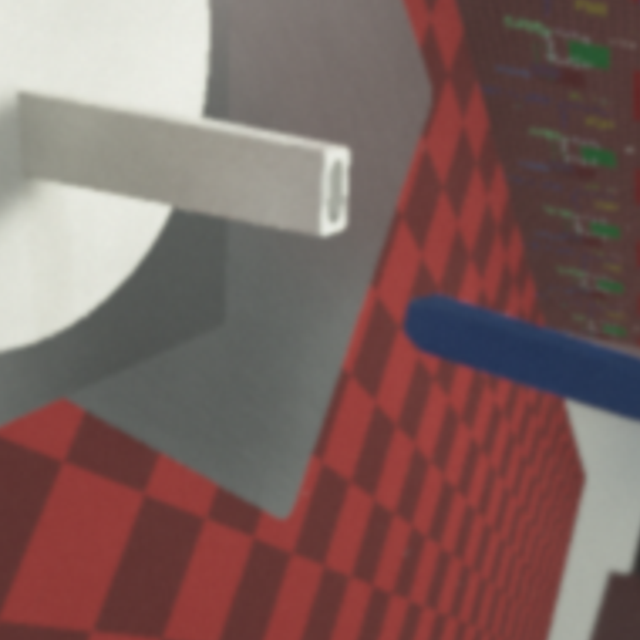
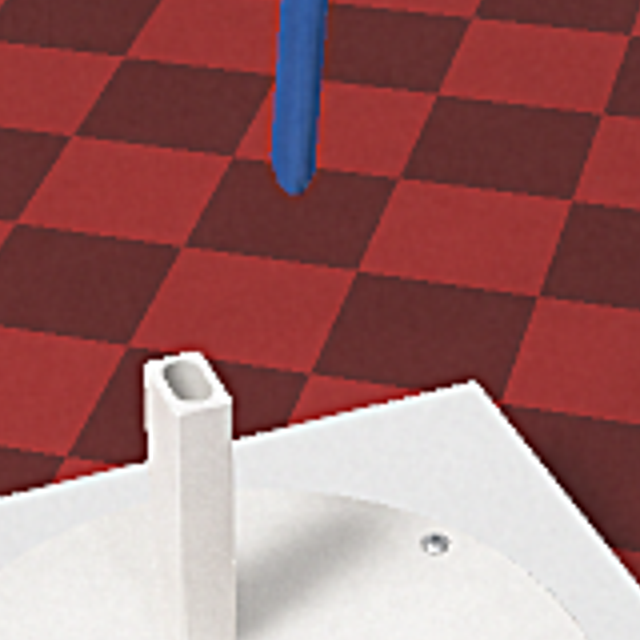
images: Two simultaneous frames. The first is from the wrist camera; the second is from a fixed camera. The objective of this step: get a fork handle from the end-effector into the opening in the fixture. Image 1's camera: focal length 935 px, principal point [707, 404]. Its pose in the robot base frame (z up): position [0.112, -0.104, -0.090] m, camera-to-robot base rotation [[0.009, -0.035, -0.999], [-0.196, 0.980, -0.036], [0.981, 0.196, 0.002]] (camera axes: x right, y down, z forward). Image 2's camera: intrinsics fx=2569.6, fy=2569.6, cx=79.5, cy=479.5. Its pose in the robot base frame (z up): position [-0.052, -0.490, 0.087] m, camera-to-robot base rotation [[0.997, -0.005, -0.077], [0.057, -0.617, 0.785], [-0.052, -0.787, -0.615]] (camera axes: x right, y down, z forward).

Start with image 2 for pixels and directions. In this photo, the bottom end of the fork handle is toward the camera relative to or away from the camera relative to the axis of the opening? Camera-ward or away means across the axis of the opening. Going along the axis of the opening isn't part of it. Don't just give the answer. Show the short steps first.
Image 2: leading end at [291, 186], opening at [187, 381]
Image 1: leading end at [409, 316], opening at [335, 191]
Let g be the gap along the axis, d the offset away from image 2's camera, and s the offset to the right in image 2
s ≈ 18.0 mm
In image 2 it looks 32.4 mm out along the axis: 0.81 g + 0.59 d - 0.01 s = 32.4
In image 1 it looks 18.5 mm across the axis (down is positive): 0.99 d - 0.16 s = 18.5
Solving: g = 24.5 mm, d = 21.6 mm
So: away

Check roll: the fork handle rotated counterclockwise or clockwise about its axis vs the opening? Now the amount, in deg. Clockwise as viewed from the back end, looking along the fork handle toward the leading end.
counterclockwise, 1°

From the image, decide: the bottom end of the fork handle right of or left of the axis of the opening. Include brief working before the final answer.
Leading end at [291, 186], opening at [187, 381]
Gap along the axis ≈ 24.6 mm
Pushed straight in, it lands at [291, 306]
Its miss has a component of 104.9 px right
Scale that way ≈ 5.81 px/mm
Offset = 104.9 / 5.81 = 18.1 mm
So: right

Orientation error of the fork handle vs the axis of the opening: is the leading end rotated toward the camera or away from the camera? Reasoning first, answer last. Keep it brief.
Leading end at [291, 186]
30 mm back along its center line: [303, 19]
If it were straight, that would be at [290, 28]
The difference has a component of 10.0 px away from the camera
At about 2.93 px/mm, that's 10.0 / 2.93 = 3.4 mm
Its back end leans asin(3.4 / 30) = 7° that way, so its leading end points toward the camera
So: toward
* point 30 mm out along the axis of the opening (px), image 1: [488, 222]
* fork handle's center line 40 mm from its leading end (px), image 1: [627, 386]
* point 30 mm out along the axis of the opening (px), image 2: [182, 231]
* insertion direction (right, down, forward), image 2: [0.05, 0.79, 0.61]
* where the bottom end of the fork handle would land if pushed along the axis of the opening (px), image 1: [269, 288]
